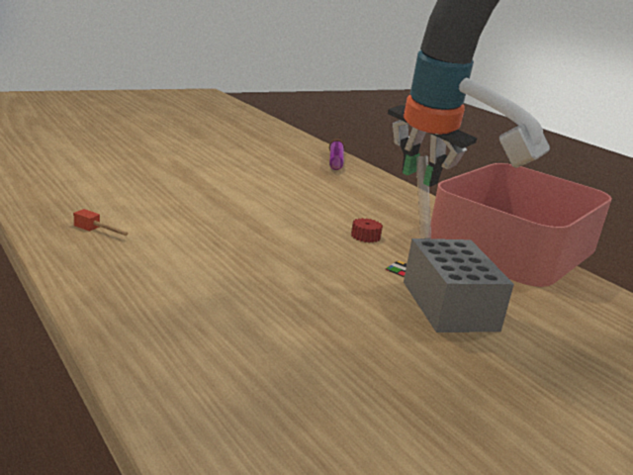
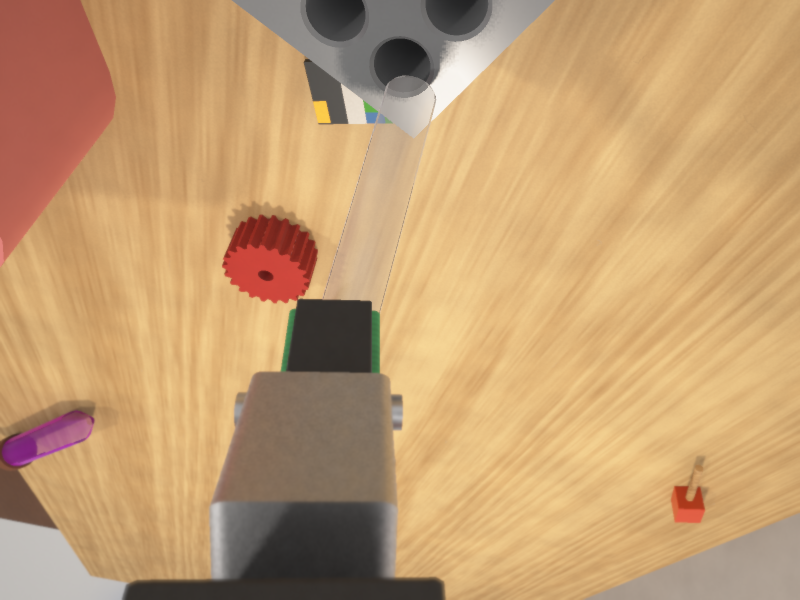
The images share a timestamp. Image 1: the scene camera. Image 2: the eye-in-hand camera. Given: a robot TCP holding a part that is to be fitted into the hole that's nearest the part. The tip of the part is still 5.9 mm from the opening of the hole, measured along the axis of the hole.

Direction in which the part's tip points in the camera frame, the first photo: [0.07, 0.99, 0.10]
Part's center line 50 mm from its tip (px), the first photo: (423, 192)
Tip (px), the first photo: (425, 238)
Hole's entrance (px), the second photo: (401, 68)

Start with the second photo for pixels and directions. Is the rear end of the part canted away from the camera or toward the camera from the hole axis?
Away

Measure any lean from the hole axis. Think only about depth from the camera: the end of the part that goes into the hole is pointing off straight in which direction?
Toward the camera
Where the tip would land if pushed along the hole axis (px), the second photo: (414, 78)
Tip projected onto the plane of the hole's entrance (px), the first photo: (424, 243)
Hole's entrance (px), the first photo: (428, 243)
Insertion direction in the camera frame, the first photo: [-0.12, 0.91, 0.40]

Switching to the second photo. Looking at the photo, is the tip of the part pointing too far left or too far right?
It's pointing too far right.

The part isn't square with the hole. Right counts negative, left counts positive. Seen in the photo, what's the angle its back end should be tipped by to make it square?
-3°
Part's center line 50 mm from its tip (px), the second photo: (355, 290)
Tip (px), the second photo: (411, 92)
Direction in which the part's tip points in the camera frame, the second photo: [0.23, -0.92, 0.33]

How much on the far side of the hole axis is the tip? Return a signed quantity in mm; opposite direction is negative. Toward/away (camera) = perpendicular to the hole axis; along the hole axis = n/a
+1.7

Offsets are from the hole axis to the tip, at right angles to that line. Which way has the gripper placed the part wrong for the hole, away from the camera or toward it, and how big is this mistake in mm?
Away from the camera, 1.7 mm.
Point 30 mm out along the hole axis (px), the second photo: (383, 145)

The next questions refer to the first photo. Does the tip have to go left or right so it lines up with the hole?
Right

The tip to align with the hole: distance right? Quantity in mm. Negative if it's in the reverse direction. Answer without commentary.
+3.5

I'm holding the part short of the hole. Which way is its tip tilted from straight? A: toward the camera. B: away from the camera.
A
